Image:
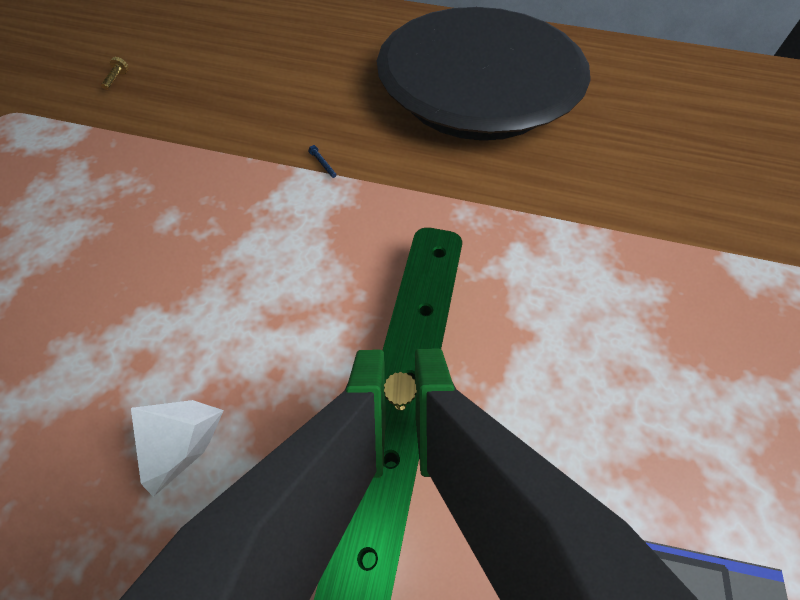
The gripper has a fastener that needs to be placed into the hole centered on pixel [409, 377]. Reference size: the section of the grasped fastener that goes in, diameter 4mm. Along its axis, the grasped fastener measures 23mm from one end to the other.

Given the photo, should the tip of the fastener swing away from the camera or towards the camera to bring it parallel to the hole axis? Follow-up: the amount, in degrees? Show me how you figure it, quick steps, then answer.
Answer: If it were straight, the fastener would be seen about 19° from end-on
It's seen about 12° from end-on
Its back end leans 19 - 12 = 7° towards the camera, so its tip points away from the camera
Final answer: 7° towards
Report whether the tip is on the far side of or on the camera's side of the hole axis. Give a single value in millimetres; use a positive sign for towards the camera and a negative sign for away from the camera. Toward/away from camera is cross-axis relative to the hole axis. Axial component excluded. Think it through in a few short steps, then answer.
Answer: Tip at [400, 404], hole at [409, 377]
Gap along the axis ≈ 0.4 mm
Pushed straight in, it lands at [400, 404]
Its miss has a component of 27.7 px towards the camera
Scale that way ≈ 2.79 px/mm
Offset = 27.7 / 2.79 = 9.9 mm
Final answer: 9.9
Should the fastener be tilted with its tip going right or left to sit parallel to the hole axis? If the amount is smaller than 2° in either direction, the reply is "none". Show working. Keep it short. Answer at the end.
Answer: Tip at [400, 404]
20 mm back along its center line: [400, 390]
If it were straight, that would be at [401, 382]
The difference has a component of 0.4 px left
At about 3.37 px/mm, that's 0.4 / 3.37 = 0.1 mm
Its back end leans asin(0.1 / 20) = 0° that way
Final answer: none
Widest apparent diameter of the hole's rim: 13 px
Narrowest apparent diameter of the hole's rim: 12 px
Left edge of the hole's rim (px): [403, 377]
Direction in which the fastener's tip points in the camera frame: [0.02, 0.41, 0.91]
